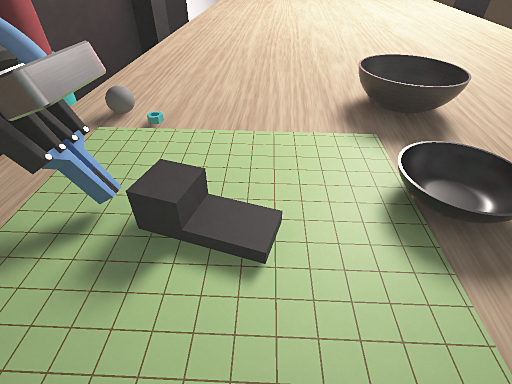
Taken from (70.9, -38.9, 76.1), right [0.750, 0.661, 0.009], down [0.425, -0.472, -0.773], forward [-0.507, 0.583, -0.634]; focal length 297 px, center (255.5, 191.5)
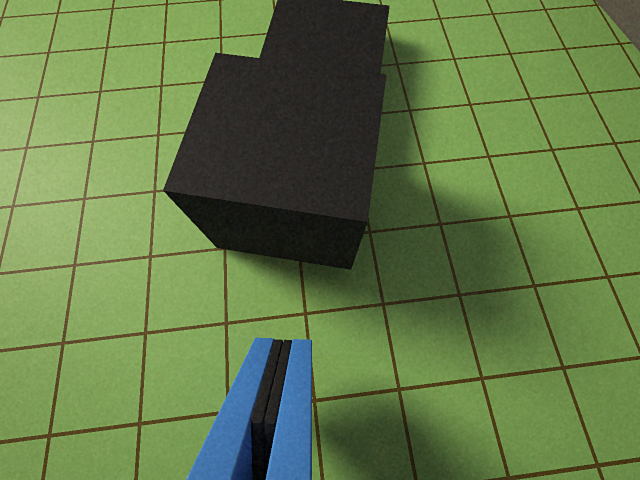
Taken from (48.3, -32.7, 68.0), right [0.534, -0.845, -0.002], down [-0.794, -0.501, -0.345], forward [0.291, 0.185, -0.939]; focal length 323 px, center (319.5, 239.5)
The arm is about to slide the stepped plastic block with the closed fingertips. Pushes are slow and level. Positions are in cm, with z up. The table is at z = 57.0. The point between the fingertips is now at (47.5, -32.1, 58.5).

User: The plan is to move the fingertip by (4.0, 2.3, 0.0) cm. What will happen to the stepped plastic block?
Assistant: It slides along with almost no turn.
